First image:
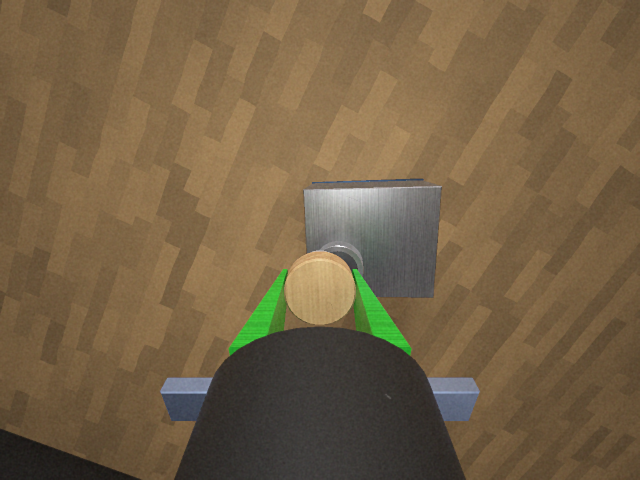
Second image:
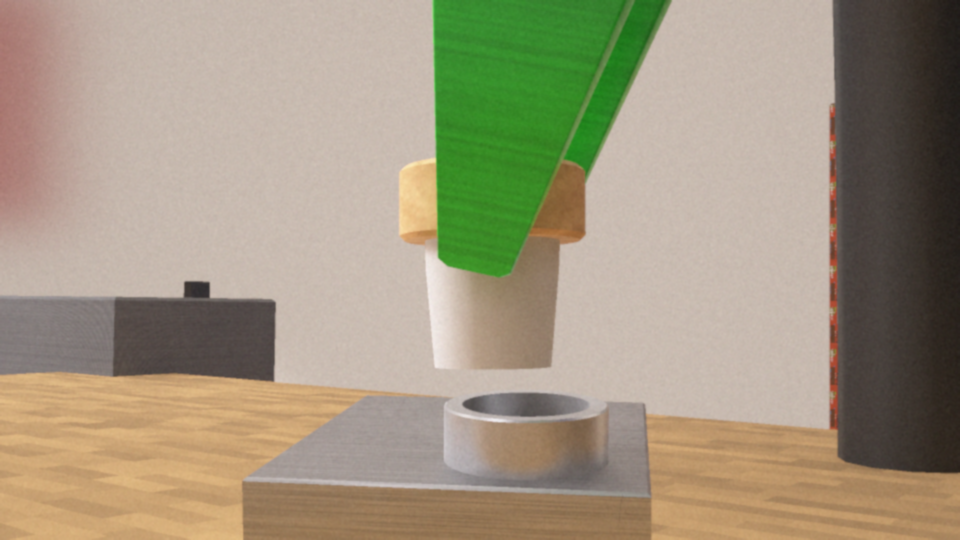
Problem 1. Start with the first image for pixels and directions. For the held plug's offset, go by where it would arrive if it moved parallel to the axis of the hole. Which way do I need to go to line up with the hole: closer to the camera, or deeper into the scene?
Deeper into the scene.
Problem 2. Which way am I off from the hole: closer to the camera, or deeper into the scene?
Closer to the camera.
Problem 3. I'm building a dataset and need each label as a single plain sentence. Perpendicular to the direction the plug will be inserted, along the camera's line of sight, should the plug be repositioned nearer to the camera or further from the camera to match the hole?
It should be repositioned further from the camera.
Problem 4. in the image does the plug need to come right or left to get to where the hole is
right
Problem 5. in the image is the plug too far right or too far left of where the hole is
too far left
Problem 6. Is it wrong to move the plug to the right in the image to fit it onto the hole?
No
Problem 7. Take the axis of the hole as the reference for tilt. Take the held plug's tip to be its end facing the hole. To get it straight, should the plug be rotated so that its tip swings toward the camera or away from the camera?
Toward the camera
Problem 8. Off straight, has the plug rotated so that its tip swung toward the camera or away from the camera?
Away from the camera
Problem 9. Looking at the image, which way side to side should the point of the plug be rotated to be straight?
Right
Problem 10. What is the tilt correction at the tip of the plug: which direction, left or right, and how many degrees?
Right, 5.7°
